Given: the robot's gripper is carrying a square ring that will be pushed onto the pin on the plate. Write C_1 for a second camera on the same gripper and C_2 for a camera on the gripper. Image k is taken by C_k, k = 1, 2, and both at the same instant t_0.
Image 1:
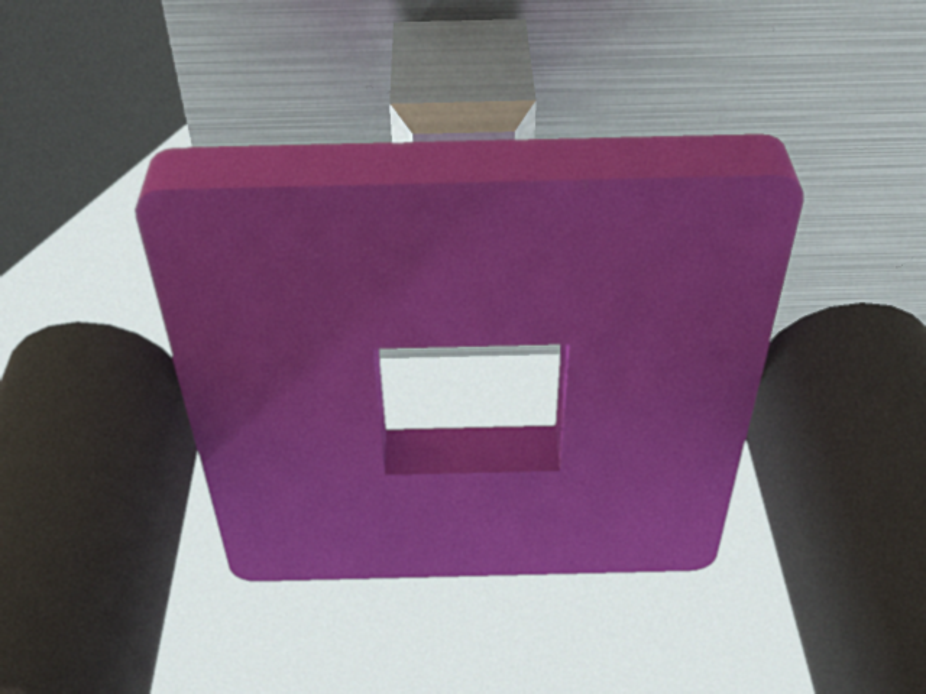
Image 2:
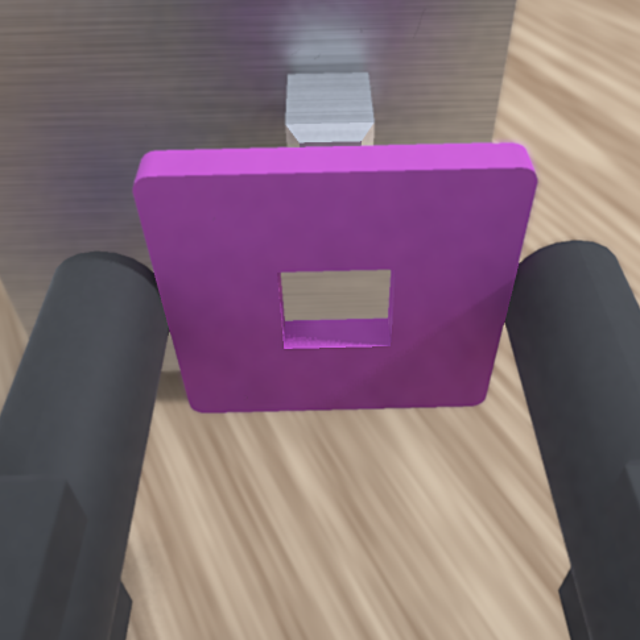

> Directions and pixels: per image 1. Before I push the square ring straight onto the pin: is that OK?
Yes. It's lined up and straight, so push it straight on.

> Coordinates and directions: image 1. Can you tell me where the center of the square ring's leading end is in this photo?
(470, 367)

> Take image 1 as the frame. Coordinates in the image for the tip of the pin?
(464, 175)

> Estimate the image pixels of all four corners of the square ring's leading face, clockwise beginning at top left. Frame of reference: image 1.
(142, 145), (791, 130), (704, 525), (239, 536)

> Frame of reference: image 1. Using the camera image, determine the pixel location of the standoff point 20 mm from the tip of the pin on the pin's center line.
(470, 338)

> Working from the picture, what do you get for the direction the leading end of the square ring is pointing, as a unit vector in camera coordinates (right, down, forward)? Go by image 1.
[-0.02, -0.69, 0.72]

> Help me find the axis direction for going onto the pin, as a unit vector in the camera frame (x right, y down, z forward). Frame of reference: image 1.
[-0.02, -0.69, 0.72]

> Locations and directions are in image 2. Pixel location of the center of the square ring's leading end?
(335, 283)

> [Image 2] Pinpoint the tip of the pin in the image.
(330, 167)

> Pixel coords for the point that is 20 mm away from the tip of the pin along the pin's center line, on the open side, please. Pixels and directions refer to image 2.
(334, 267)

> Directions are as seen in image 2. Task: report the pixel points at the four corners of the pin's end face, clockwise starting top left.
(299, 142), (361, 141), (360, 190), (301, 192)

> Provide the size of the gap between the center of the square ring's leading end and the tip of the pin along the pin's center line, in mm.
22.7 mm

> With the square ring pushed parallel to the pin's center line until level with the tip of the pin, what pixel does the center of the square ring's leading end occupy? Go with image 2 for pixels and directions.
(331, 166)

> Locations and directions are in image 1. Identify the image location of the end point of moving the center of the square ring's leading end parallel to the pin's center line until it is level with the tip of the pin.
(462, 176)

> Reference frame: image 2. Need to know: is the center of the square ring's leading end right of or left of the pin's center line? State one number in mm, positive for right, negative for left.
0.1
